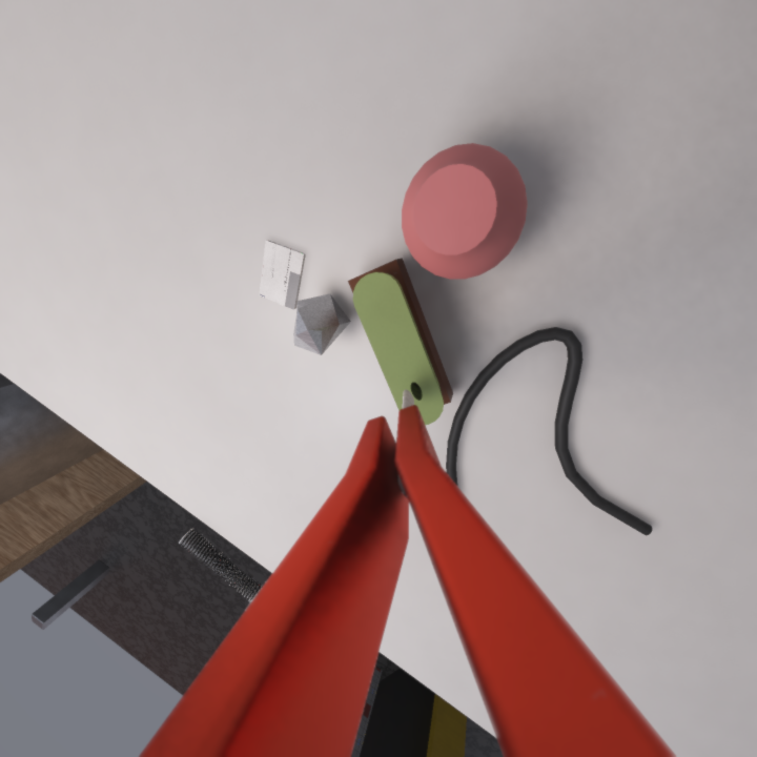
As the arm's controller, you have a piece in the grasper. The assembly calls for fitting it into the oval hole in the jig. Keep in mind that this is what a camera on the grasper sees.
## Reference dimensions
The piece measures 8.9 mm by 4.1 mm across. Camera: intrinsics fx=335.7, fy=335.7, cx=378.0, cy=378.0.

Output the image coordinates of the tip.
(408, 398)
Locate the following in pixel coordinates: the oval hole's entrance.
(416, 391)
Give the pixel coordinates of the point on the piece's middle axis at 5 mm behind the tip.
(408, 402)
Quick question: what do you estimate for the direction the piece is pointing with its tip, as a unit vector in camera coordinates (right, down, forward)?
[0.09, -0.29, 0.95]
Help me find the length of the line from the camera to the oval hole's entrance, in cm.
15.3 cm
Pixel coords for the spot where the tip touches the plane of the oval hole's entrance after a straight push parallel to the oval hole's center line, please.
(408, 394)
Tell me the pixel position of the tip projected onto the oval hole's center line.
(416, 395)
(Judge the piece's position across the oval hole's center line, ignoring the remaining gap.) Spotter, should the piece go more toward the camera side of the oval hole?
Yes
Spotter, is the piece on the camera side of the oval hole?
No
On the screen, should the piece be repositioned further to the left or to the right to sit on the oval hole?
It should be repositioned further to the right.
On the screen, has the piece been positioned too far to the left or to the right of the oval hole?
It has been positioned too far to the left.
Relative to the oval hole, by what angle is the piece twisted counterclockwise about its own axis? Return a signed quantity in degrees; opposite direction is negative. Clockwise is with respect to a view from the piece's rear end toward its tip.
-1
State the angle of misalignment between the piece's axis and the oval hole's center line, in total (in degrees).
0
